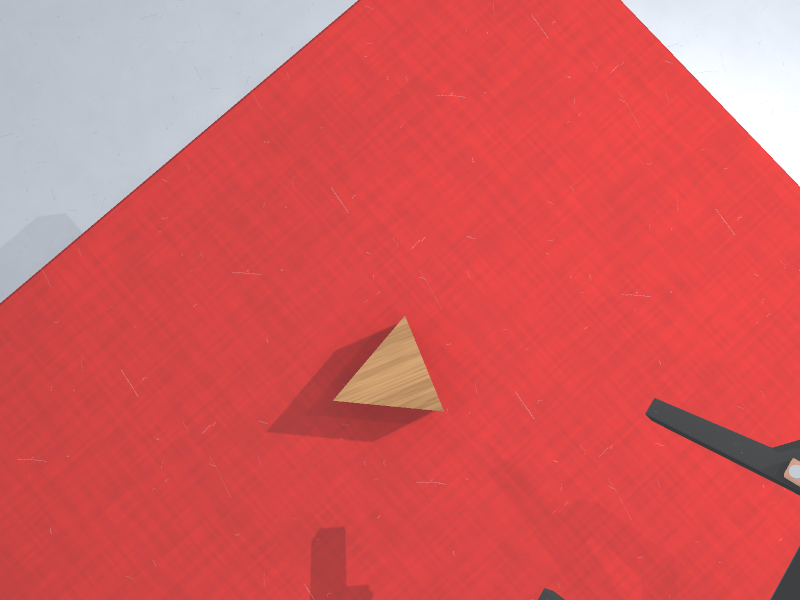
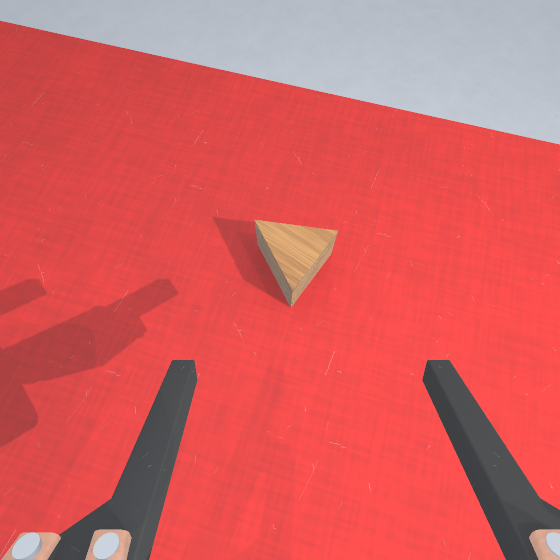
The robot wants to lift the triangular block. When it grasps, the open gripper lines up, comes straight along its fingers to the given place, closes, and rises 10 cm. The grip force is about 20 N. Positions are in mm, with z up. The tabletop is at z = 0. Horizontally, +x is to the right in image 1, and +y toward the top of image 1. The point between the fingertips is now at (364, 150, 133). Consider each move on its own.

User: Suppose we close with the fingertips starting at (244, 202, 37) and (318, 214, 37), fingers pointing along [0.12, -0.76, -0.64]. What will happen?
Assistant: It slips out of the fingers as they lift.

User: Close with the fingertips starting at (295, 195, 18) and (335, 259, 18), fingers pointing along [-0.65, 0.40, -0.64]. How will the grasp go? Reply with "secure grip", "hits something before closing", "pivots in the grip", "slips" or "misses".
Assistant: hits something before closing

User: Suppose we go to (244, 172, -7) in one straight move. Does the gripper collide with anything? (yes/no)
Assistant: yes

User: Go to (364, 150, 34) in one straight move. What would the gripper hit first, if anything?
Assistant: Nothing

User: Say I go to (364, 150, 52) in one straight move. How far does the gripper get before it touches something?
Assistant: All the way
